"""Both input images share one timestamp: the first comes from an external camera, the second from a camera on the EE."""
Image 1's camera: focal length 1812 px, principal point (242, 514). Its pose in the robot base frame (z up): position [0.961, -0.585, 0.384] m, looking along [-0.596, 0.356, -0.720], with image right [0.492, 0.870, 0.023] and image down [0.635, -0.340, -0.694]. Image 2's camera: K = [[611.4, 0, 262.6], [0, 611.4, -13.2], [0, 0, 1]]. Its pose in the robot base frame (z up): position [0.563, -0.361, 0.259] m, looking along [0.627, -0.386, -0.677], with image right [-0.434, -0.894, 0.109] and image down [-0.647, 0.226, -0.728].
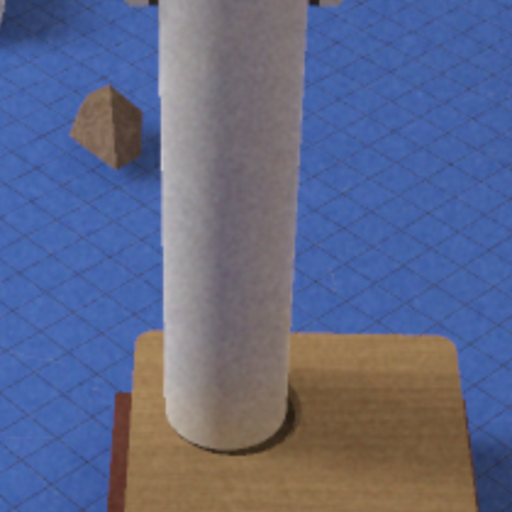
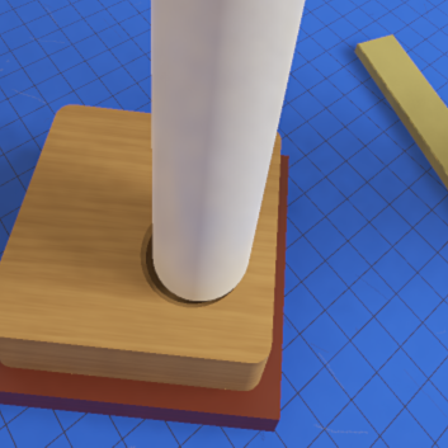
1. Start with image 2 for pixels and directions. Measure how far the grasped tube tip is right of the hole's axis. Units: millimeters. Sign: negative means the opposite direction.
2
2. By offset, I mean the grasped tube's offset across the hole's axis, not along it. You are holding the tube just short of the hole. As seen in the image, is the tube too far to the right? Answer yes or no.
Yes
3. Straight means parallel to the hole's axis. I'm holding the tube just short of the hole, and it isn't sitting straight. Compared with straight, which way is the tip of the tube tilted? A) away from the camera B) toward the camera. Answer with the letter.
B
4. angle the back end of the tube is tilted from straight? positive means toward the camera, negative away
-2°
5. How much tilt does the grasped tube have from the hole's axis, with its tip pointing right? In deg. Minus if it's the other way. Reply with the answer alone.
0
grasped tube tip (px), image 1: (225, 406)
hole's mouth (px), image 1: (234, 408)
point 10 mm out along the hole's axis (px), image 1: (235, 381)
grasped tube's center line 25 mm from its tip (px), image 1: (227, 338)
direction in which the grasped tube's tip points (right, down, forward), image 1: [-0.02, 0.67, 0.74]
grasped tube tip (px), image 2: (201, 251)
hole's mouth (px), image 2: (194, 250)
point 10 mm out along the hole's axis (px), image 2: (195, 237)
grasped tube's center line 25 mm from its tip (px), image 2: (205, 214)
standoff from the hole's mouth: 1 mm
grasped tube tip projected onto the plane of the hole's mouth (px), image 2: (201, 251)
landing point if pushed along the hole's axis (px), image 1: (225, 408)
